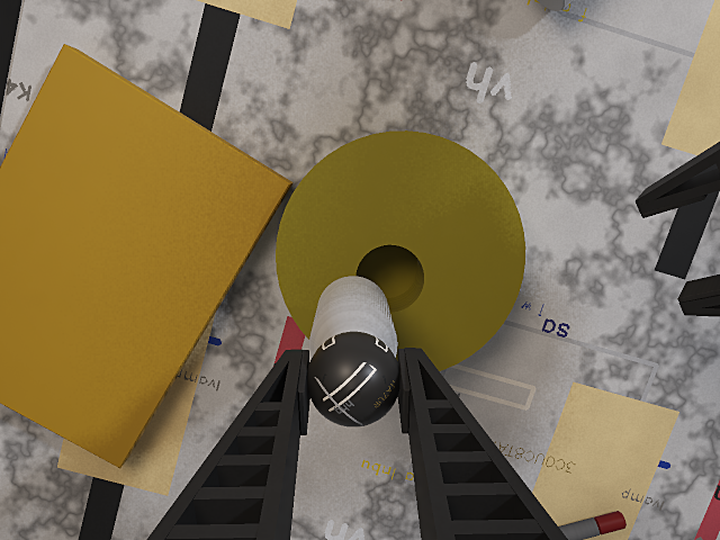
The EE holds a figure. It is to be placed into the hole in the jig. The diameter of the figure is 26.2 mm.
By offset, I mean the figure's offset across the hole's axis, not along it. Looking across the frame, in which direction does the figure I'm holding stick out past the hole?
To the left.
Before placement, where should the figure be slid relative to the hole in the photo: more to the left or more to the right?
It should be slid more to the right.
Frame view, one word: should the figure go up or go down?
up
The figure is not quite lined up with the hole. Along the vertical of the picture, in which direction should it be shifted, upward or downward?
Upward
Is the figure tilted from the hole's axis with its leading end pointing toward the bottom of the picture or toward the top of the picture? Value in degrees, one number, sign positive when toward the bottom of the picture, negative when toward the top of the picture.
1
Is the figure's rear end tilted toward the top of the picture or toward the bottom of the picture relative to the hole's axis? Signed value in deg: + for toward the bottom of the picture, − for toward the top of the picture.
-1
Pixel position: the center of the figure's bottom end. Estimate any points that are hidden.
(352, 310)
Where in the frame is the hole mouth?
(389, 278)
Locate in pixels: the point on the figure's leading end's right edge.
(387, 310)
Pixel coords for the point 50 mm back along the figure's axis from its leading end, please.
(353, 350)
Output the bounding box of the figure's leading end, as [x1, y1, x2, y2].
[318, 277, 386, 343]
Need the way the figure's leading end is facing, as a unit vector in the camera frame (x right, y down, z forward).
[-0.01, -0.16, 0.99]
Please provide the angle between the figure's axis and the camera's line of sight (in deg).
13 degrees
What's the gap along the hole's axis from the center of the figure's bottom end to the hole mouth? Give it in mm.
Unclear from nearly end-on: roughly 20 to 46 mm. A side view would settle it.
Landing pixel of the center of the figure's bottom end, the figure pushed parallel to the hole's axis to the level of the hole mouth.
(352, 295)
